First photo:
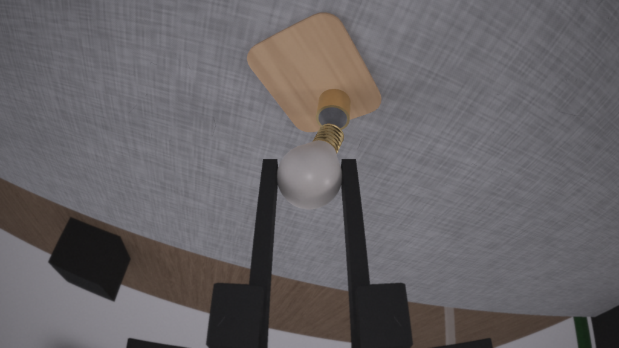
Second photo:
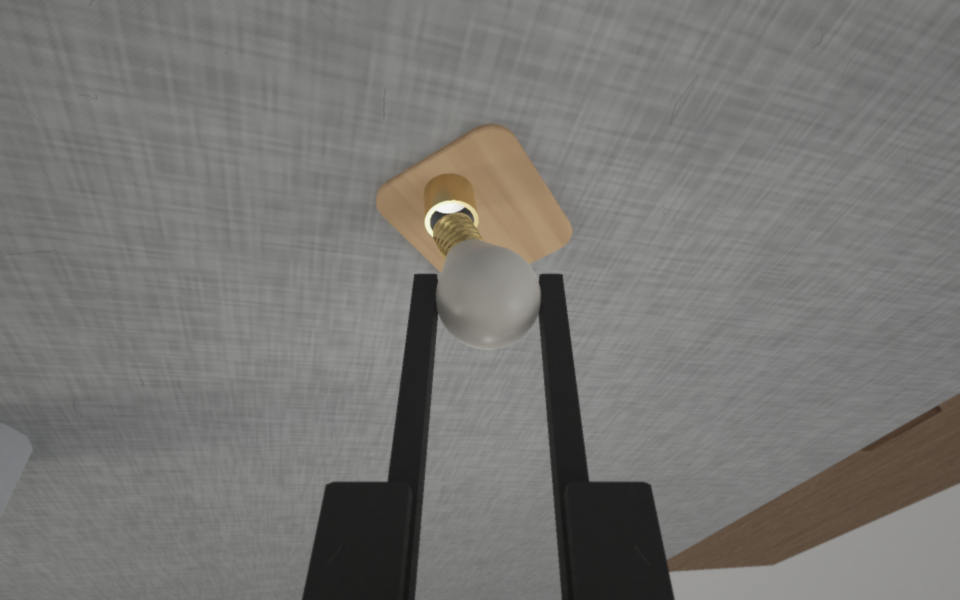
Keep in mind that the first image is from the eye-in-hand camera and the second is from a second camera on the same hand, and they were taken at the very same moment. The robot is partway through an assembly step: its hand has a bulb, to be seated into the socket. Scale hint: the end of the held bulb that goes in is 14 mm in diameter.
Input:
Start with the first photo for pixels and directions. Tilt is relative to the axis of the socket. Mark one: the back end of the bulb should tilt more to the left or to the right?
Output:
right
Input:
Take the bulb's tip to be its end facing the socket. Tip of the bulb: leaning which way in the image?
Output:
Right
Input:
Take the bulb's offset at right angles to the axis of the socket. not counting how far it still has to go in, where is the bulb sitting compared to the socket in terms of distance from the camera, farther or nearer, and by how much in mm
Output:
farther, 3.7 mm
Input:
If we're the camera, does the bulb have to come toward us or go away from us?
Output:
toward us
